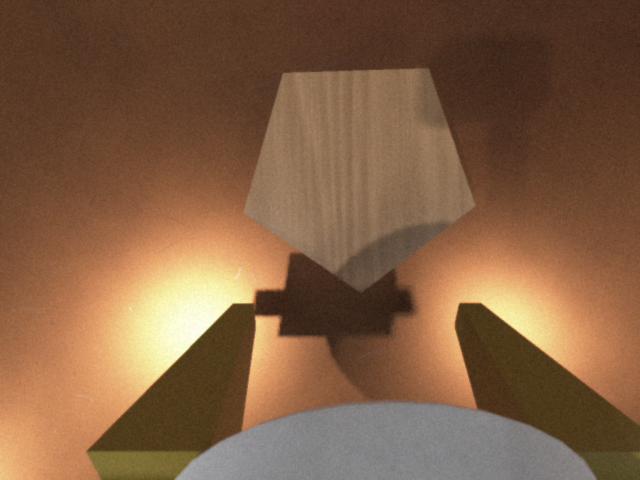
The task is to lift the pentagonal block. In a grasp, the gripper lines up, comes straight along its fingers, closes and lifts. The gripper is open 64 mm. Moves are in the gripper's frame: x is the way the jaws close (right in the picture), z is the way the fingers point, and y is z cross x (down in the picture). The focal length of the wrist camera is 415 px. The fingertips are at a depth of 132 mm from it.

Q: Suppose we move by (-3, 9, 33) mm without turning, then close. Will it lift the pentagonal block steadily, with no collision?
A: No
